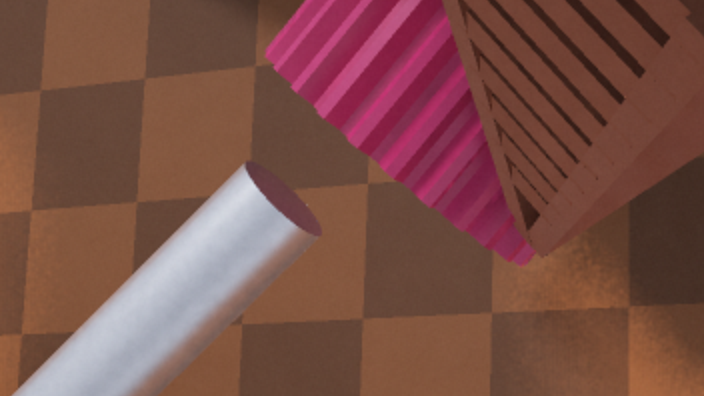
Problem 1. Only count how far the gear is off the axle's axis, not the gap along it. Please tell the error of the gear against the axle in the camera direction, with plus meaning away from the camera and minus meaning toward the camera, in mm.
+5.1 mm
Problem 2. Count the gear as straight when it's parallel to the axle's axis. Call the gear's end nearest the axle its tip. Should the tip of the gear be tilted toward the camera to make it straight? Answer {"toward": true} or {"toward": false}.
{"toward": false}
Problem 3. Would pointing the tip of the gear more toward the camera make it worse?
Yes
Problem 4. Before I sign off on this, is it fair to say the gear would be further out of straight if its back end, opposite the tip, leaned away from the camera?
Yes
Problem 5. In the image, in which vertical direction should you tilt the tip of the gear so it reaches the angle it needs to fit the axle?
Up
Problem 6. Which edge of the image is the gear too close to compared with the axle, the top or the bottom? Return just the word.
bottom
